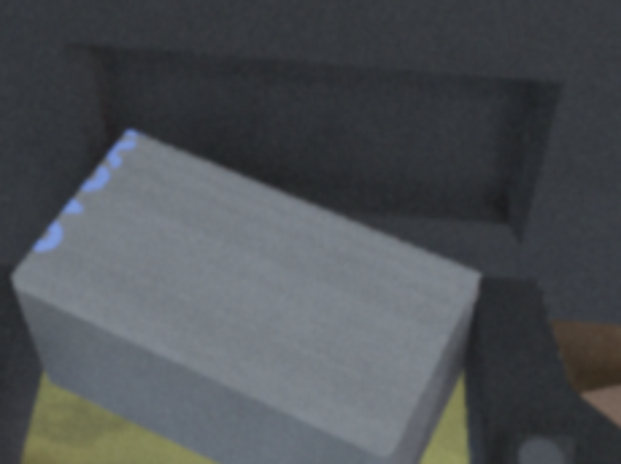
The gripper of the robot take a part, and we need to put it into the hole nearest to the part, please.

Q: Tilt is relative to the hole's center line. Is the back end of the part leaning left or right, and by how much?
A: Left, 22°
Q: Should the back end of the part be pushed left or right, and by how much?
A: Right, 22°
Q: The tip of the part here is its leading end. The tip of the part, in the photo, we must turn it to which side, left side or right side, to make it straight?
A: left
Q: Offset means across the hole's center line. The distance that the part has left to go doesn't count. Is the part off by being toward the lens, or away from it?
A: Away from the lens, 7 mm.
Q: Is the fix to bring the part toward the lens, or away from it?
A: Toward the lens, 7 mm.
